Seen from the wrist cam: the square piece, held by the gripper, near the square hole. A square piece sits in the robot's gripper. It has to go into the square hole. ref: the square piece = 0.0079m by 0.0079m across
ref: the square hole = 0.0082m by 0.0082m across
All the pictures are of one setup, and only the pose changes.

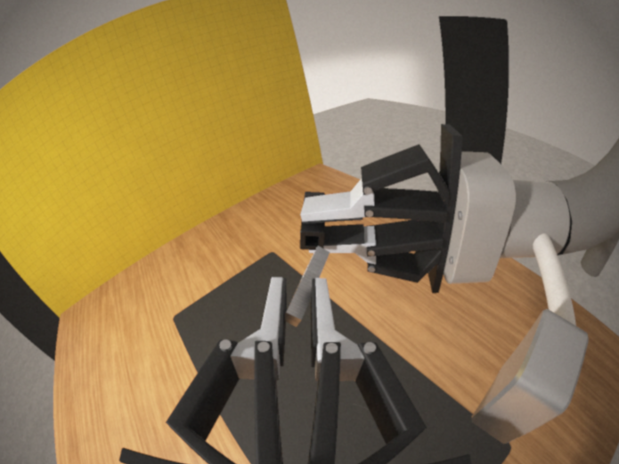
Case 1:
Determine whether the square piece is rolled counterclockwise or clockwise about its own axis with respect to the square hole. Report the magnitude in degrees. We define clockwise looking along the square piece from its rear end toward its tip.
clockwise, 19 degrees
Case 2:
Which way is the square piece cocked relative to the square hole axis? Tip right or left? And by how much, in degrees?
right, 15 degrees
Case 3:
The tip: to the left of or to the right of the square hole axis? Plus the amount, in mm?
right, 6.0 mm
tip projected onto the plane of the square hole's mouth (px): (321,241)
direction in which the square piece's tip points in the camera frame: [0.34, -0.66, 0.67]

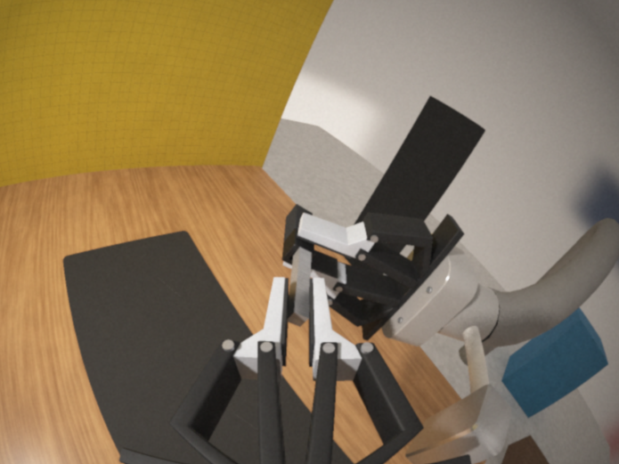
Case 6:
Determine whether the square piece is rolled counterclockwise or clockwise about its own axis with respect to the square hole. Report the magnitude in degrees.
counterclockwise, 4 degrees
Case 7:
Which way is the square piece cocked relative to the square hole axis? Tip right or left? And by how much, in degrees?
right, 2 degrees
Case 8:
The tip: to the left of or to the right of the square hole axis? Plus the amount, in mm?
right, 2.4 mm
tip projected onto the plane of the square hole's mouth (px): (302,253)
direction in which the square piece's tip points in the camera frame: [0.06, -0.64, 0.77]

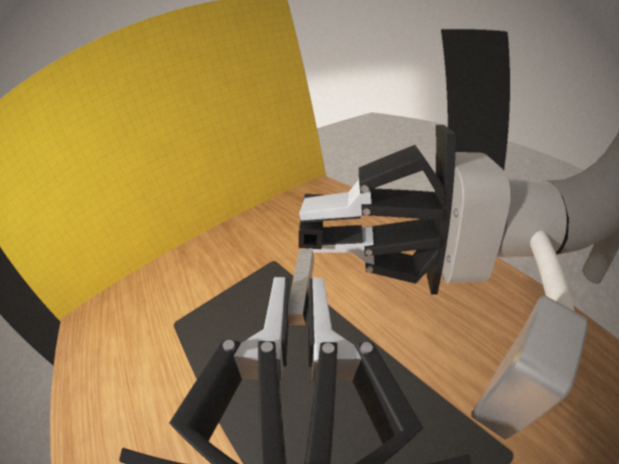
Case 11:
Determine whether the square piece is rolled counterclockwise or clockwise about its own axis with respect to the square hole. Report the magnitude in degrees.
counterclockwise, 12 degrees
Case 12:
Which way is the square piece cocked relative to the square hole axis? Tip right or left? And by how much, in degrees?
right, 2 degrees
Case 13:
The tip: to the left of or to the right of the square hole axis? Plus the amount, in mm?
left, 1.1 mm
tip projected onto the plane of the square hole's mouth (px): (308,241)
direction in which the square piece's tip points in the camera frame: [0.13, -0.64, 0.76]
